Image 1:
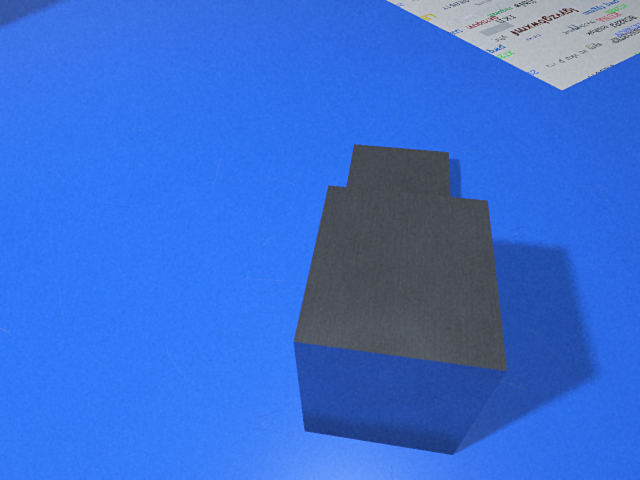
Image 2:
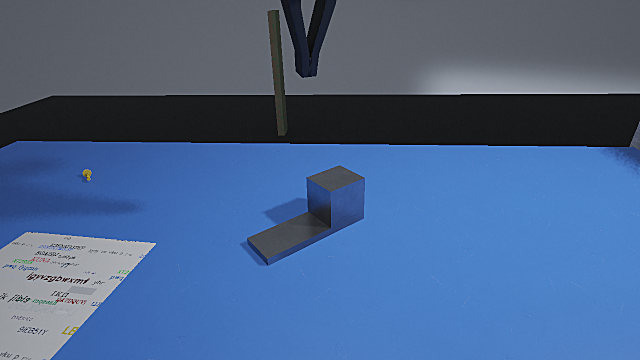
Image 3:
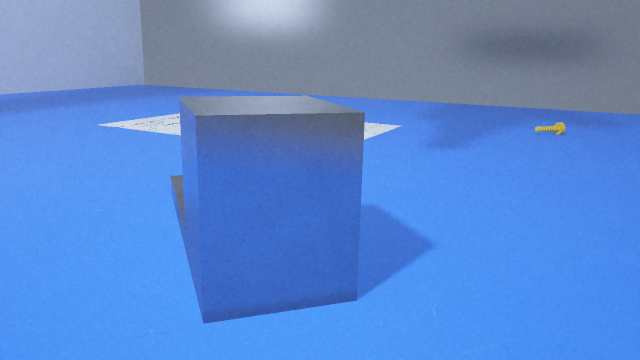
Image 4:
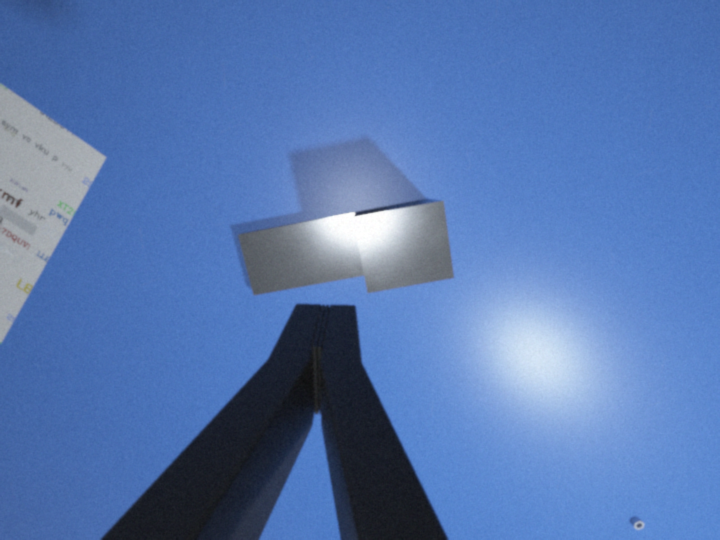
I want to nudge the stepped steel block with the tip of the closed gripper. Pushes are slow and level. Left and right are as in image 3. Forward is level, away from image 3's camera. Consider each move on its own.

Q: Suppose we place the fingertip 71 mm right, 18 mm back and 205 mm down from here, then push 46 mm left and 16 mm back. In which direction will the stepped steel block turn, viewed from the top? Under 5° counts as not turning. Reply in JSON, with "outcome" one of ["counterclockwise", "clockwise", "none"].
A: {"outcome": "clockwise"}

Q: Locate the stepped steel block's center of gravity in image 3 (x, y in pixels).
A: (253, 195)

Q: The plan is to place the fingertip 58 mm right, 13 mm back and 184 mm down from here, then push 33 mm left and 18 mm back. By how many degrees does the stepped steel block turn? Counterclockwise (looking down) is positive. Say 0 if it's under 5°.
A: -13

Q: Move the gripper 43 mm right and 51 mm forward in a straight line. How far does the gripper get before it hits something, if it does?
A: All the way

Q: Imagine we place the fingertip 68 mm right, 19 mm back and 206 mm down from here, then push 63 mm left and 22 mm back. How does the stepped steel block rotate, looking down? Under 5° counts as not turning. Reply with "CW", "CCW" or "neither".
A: CW

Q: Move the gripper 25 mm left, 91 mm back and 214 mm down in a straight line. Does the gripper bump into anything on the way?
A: Yes.

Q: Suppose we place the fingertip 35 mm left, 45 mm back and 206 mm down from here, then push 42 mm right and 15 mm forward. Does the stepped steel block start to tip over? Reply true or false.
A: false

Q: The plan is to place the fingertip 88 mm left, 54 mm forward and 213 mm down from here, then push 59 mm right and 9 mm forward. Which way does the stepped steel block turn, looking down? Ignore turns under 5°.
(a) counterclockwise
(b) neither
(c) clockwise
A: c
